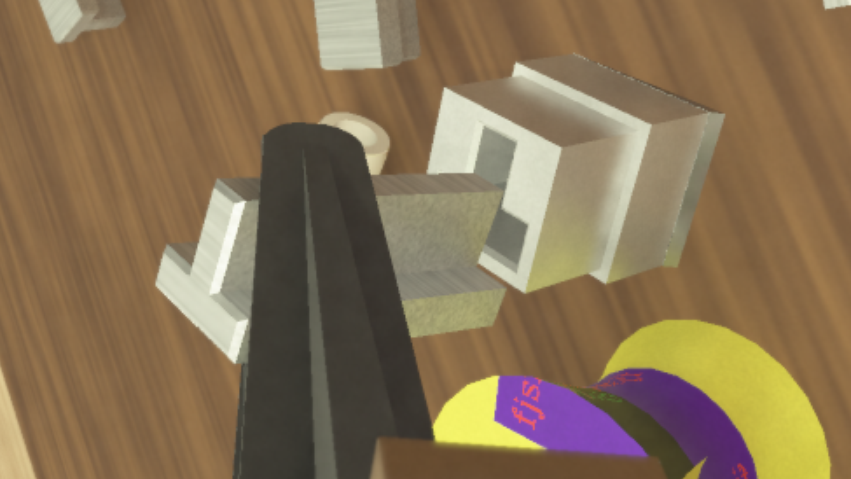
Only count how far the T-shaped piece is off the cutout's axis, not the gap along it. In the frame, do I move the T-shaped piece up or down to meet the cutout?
up
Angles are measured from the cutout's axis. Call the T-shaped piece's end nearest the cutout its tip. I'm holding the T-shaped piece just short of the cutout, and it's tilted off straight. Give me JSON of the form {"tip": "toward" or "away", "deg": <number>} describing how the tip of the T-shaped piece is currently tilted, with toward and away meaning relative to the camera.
{"tip": "away", "deg": 5}
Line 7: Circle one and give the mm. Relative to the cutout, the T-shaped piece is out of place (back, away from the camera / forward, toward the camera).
Forward, toward the camera, 17.4 mm
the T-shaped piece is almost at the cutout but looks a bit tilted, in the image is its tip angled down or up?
its tip is angled down.
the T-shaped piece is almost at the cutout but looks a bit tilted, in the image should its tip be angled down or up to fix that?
its tip should be angled up.
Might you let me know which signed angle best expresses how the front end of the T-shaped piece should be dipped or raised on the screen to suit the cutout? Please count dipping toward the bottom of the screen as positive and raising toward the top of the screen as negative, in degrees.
-7°
